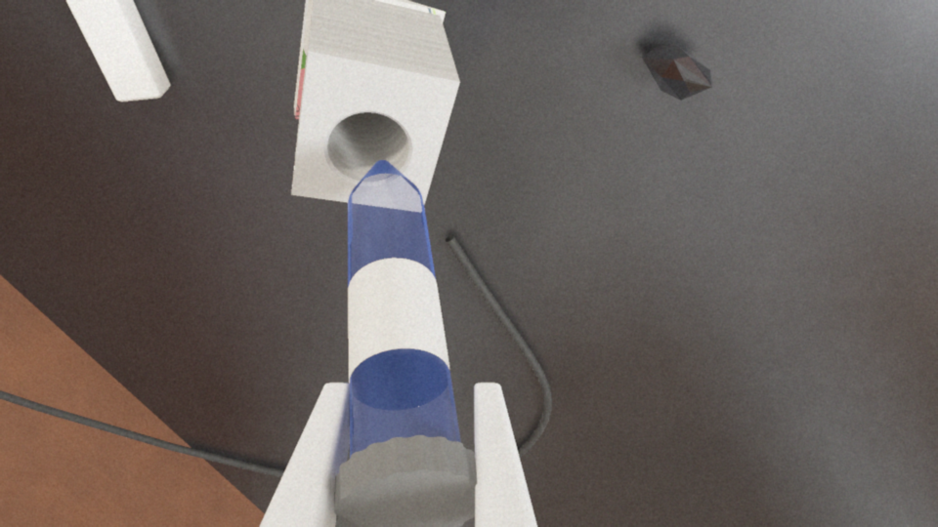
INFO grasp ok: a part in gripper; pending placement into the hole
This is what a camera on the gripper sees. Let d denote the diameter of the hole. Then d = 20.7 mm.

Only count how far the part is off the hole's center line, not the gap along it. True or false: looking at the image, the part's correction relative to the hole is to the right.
False
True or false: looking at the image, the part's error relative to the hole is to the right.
True
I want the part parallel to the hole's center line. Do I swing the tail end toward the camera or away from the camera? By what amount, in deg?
0.0 degrees
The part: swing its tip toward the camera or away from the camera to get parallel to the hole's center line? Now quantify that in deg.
0.0 degrees
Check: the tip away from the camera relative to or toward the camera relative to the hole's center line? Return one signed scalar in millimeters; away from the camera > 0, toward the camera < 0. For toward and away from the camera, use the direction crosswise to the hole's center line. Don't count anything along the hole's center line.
4
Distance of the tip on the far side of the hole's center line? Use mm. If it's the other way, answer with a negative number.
4
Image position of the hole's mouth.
[368, 150]
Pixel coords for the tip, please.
[382, 167]
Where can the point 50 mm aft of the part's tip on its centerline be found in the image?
[394, 306]
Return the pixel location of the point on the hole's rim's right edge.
[409, 148]
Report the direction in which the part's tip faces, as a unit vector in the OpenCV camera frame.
[-0.15, -0.67, 0.73]
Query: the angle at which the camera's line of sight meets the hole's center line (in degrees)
32.0 degrees
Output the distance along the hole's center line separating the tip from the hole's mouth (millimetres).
1 mm
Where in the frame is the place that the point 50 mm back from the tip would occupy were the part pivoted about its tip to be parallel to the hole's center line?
[394, 306]
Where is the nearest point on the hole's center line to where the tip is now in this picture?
[369, 152]
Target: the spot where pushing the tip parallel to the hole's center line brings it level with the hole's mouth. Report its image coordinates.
[382, 164]
